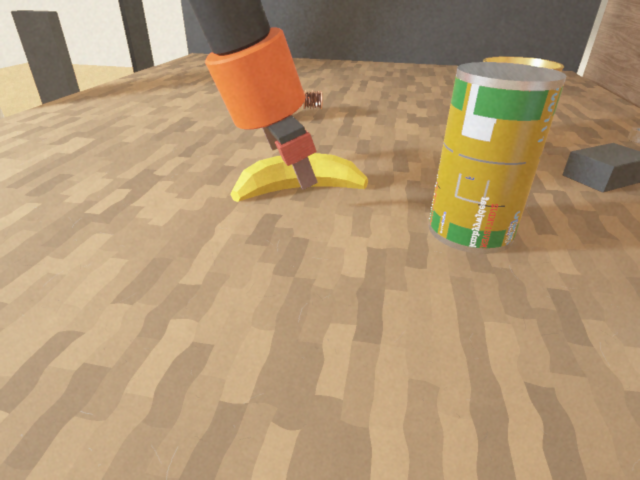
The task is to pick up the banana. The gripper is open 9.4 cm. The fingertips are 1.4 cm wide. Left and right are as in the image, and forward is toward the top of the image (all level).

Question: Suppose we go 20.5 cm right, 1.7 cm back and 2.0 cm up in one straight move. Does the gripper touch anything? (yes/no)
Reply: yes
